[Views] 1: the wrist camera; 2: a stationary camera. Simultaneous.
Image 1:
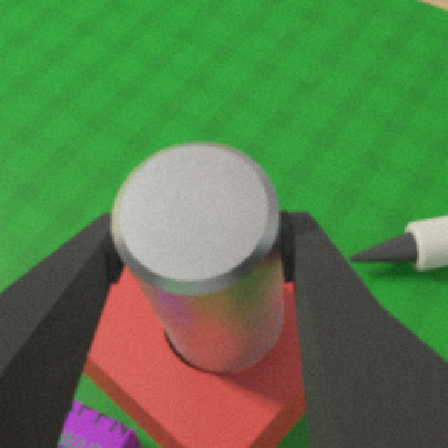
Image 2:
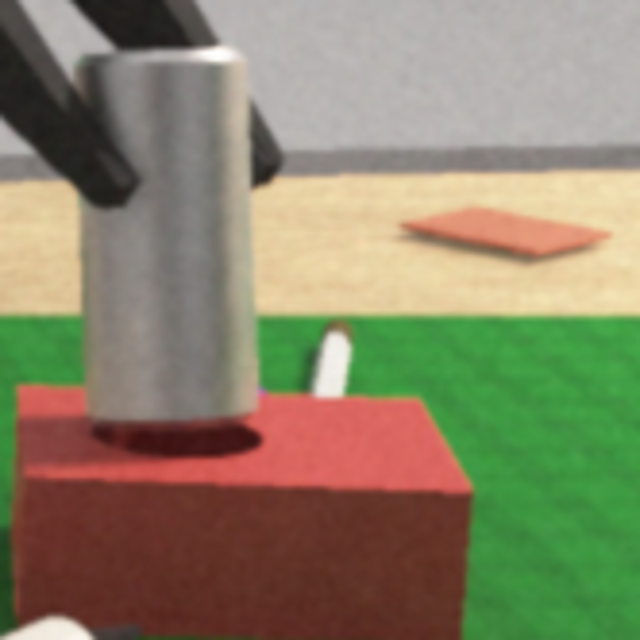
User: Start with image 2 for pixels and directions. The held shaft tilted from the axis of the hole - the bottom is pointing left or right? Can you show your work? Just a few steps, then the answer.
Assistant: Bottom at (172, 421)
50 mm back along its center line: (162, 147)
If it were straight, that would be at (188, 152)
The difference has a component of 25.9 px left
At about 5.54 px/mm, that's 25.9 / 5.54 = 4.7 mm
Its top leans asin(4.7 / 50) = 5° that way, so its bottom points right
=> right

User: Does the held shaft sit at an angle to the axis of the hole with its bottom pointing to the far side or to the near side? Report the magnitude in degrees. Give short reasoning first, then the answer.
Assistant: If it were straight, the held shaft would be seen about 75° from end-on
It's seen about 84° from end-on
Its top leans 84 - 75 = 9° to the far side, so its bottom points to the near side
=> near side, 9°
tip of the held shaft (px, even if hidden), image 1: (225, 315)
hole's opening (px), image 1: (221, 319)
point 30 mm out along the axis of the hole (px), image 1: (216, 262)
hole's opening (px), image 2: (177, 434)
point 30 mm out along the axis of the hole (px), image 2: (186, 274)
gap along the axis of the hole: 2.7 mm
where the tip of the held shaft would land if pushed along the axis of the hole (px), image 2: (172, 435)
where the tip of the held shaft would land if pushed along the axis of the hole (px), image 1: (225, 319)
